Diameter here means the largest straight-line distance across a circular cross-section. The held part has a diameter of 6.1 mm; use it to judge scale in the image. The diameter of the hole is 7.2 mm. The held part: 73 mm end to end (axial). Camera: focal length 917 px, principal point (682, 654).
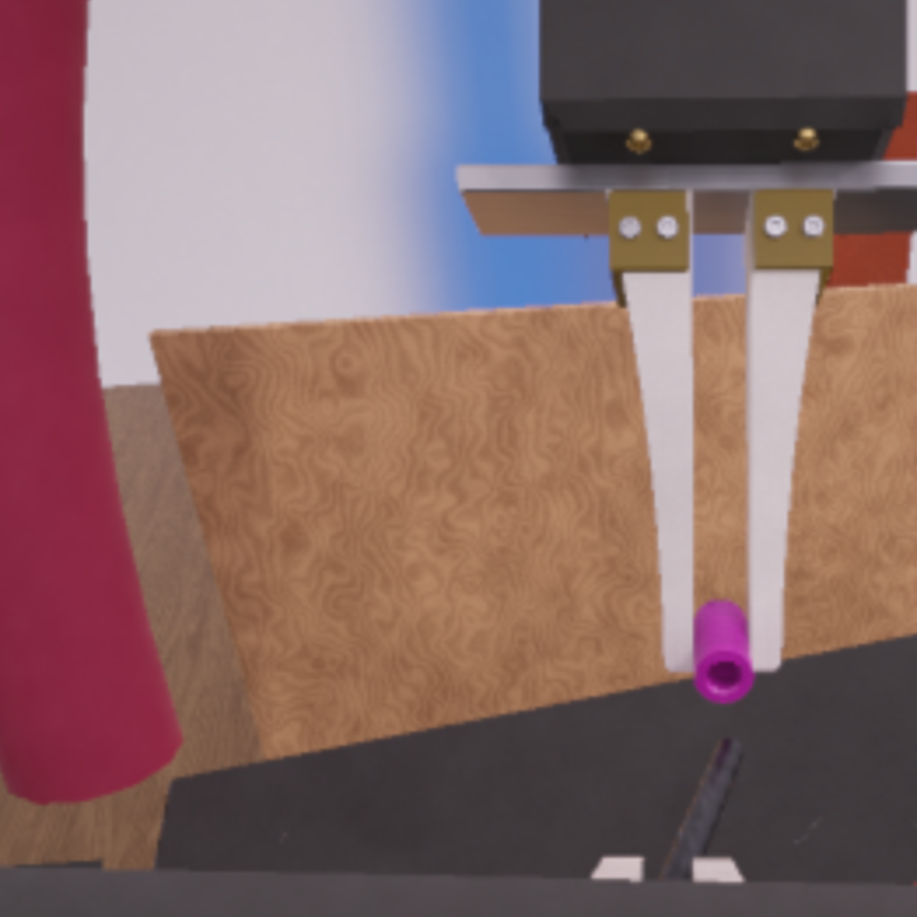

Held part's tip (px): (730, 750)
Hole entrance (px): (723, 677)
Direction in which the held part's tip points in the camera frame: [0.27, -0.47, 0.84]
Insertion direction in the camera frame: [0.00, -0.48, 0.88]
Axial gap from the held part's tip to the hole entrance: 8 mm
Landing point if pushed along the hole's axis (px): (728, 729)
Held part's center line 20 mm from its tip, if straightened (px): (735, 809)
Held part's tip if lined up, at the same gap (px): (725, 696)
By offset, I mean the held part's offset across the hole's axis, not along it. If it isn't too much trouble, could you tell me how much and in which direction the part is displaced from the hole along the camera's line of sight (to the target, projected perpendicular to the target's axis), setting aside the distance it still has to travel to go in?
13 mm away from the camera
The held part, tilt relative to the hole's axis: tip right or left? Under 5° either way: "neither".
Right
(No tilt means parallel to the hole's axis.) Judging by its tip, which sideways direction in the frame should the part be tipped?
Left
